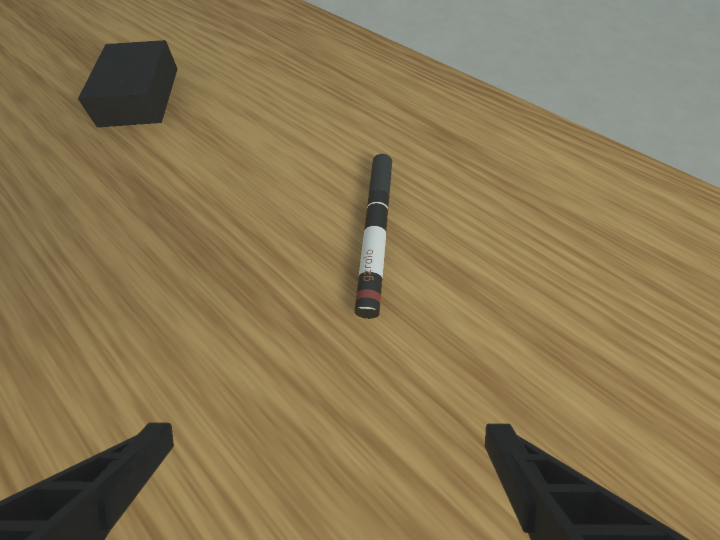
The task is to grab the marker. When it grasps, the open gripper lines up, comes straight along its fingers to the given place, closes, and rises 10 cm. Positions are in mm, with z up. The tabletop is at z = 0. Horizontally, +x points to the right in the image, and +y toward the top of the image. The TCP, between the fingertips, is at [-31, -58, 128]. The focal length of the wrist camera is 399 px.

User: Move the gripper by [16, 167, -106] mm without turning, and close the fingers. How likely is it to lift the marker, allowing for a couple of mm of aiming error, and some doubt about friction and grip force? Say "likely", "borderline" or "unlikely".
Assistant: unlikely

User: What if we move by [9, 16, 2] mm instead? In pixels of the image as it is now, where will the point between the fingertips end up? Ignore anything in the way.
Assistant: [365, 366]

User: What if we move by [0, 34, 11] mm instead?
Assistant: [330, 293]

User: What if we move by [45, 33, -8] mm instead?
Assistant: [479, 326]

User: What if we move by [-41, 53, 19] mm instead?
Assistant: [187, 222]
